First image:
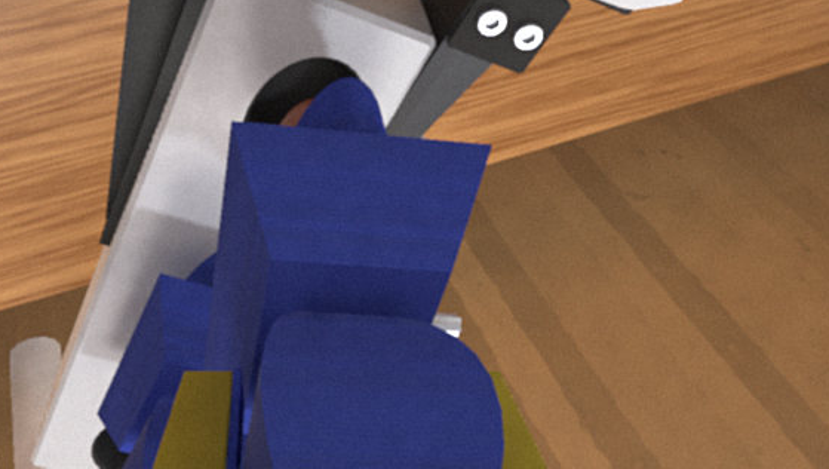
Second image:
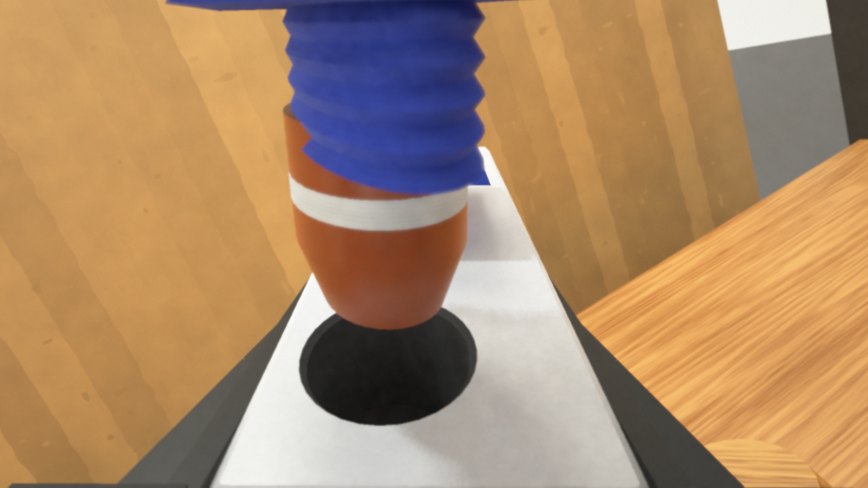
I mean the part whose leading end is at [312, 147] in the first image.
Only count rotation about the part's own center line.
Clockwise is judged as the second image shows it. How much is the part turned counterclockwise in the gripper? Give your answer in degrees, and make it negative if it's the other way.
-8

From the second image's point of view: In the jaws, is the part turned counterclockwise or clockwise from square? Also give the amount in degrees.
Clockwise, 8 degrees

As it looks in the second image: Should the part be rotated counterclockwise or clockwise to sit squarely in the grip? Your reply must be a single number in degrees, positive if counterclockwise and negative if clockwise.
8
